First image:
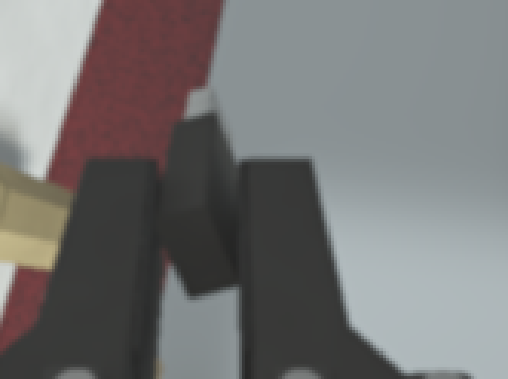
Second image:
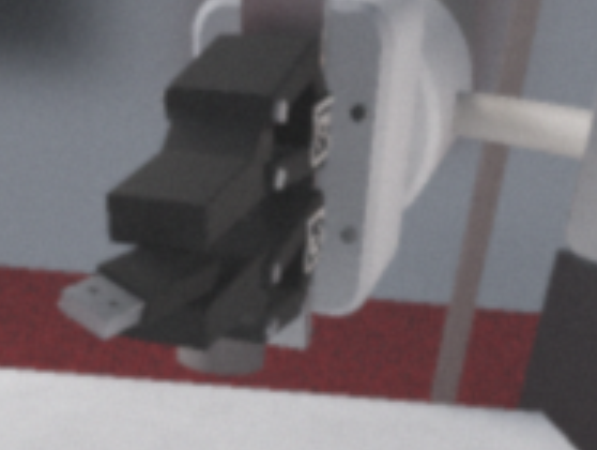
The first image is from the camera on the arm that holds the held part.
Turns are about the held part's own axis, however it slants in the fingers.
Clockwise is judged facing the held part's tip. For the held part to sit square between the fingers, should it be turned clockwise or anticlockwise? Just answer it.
Anticlockwise
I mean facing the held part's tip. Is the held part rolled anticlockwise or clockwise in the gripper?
Clockwise
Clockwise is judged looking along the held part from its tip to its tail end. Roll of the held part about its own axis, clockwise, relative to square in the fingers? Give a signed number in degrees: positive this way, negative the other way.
20
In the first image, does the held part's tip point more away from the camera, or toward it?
Away
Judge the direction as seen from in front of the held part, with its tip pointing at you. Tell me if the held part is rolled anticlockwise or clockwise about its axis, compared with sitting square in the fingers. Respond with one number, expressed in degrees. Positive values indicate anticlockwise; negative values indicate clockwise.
-20
